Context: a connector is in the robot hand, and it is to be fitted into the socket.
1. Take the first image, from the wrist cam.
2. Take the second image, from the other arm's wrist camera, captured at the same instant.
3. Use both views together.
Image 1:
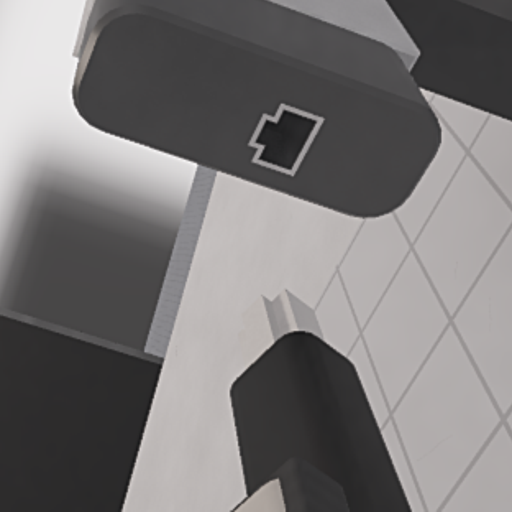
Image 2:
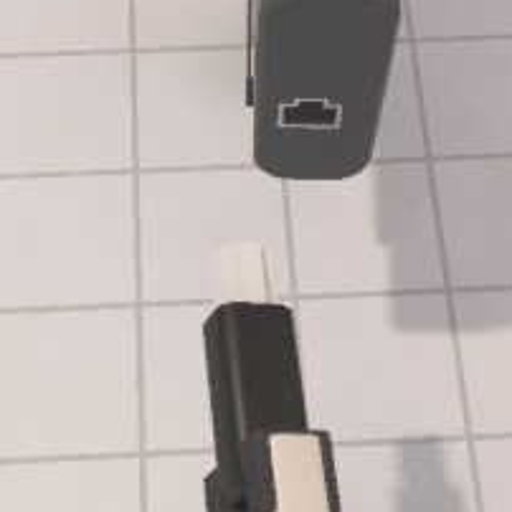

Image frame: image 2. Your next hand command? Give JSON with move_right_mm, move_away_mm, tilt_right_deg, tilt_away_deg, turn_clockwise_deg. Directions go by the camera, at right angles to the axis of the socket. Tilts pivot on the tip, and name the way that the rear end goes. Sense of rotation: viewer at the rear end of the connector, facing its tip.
{"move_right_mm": 15.4, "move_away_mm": 0.7, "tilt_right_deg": -7, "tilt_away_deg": 0, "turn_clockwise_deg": -19}
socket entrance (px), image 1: (287, 140)
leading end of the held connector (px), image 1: (275, 321)
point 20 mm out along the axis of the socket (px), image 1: (302, 197)
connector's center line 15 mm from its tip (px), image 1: (292, 382)
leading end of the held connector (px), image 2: (239, 253)
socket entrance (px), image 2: (309, 116)
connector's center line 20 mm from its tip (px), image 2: (249, 338)
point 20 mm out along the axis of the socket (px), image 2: (310, 192)
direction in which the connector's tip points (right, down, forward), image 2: [-0.11, -0.89, 0.43]
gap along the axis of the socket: 36 mm
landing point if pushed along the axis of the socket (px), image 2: (241, 114)
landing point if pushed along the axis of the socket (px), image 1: (255, 200)
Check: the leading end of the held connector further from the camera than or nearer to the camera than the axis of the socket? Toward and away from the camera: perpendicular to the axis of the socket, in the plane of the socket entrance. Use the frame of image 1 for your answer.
further
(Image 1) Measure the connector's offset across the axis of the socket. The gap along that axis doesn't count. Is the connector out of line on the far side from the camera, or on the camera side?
On the far side from the camera, 13 mm.
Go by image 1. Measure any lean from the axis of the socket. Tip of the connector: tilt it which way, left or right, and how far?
4.1° to the right
